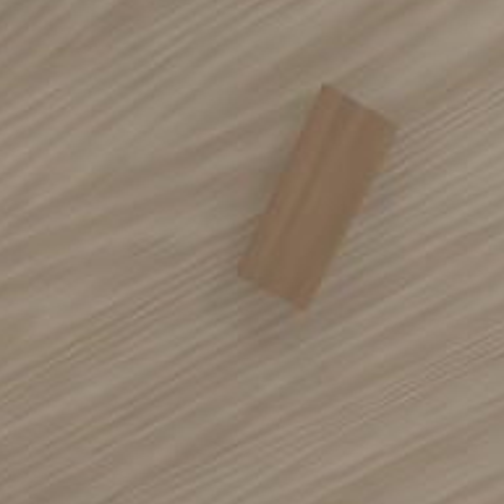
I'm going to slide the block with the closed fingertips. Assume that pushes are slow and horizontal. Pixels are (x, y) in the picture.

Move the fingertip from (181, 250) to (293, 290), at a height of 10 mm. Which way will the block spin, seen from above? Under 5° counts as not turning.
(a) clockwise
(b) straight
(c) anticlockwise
c
